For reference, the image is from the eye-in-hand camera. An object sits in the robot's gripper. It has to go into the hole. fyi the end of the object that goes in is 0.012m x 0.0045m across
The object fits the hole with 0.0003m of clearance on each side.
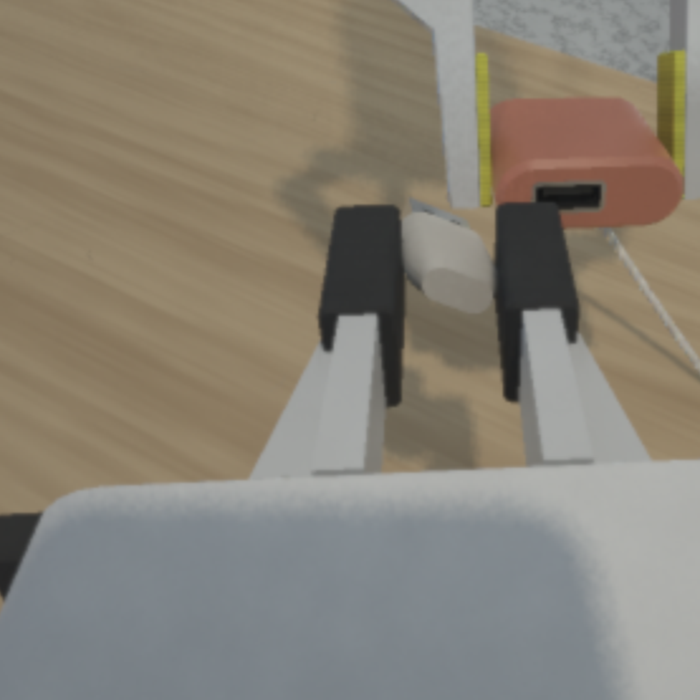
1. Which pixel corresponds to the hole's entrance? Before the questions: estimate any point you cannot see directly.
(568, 197)
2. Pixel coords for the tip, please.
(434, 219)
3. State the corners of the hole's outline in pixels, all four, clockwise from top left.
(536, 186), (602, 184), (600, 207), (535, 210)
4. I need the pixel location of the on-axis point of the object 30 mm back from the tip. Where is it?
(453, 278)
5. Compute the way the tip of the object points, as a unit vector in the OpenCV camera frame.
[-0.20, -0.36, 0.91]
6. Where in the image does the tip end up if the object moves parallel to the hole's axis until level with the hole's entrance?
(433, 217)
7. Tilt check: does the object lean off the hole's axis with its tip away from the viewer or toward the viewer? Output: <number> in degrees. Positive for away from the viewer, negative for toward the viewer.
9
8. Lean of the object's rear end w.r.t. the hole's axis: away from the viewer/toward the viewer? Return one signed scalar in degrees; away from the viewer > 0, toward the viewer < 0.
-9
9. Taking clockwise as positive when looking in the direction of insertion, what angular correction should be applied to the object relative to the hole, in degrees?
-26°
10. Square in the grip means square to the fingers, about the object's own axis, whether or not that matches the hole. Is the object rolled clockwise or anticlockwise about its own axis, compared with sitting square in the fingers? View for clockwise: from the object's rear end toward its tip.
clockwise
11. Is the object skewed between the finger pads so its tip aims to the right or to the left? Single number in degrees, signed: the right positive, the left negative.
-6
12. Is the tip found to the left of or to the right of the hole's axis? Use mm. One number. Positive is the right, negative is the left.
-25.5
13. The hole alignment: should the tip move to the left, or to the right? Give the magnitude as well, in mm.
right, 25.5 mm
